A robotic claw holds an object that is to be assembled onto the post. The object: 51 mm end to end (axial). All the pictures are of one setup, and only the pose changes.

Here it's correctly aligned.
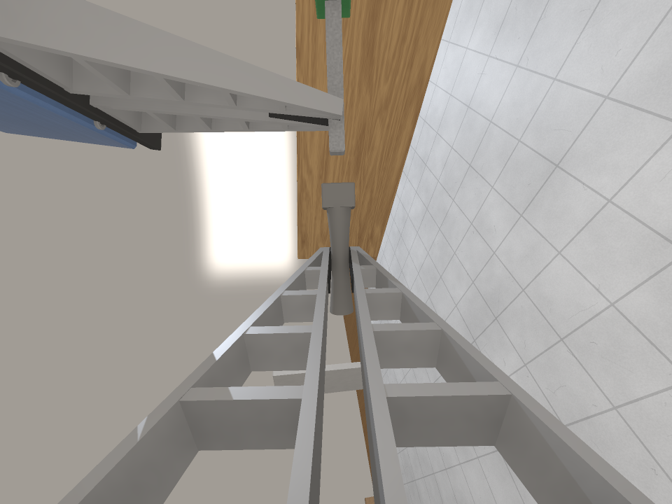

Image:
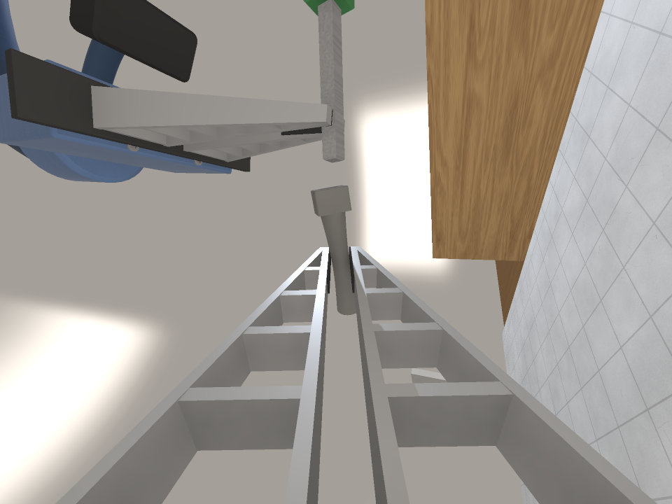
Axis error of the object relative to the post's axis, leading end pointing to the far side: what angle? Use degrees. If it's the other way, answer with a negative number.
-11
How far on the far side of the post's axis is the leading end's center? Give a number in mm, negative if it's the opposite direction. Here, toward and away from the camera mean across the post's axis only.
-0.6
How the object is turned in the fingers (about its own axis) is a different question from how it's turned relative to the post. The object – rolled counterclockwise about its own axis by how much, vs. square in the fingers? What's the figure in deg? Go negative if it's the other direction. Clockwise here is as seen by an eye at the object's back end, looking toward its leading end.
-12
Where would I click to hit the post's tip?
(333, 160)
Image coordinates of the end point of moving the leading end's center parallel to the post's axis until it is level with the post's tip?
(327, 160)

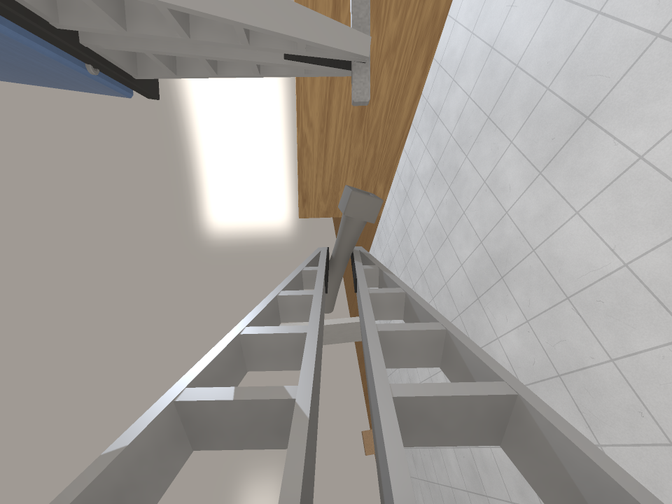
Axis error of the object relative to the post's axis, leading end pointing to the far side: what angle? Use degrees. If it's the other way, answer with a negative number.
-5
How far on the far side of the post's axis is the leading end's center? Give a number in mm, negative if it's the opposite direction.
-2.7
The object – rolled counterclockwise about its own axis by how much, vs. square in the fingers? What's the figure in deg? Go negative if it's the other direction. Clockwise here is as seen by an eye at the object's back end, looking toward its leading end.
-10
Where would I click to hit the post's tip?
(360, 103)
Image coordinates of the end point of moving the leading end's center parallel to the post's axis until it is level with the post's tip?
(363, 101)

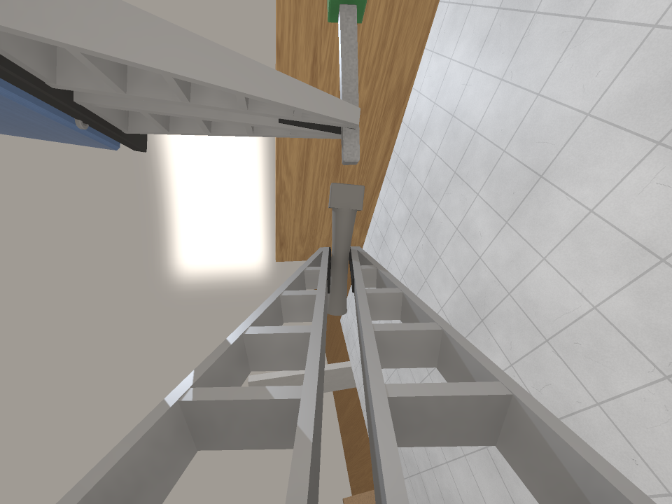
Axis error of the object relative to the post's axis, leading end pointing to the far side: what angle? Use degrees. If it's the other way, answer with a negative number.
-3
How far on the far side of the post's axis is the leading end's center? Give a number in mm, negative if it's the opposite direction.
2.6
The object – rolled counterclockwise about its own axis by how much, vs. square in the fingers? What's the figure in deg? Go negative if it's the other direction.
-4
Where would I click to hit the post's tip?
(350, 163)
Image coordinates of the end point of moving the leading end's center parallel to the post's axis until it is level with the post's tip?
(346, 165)
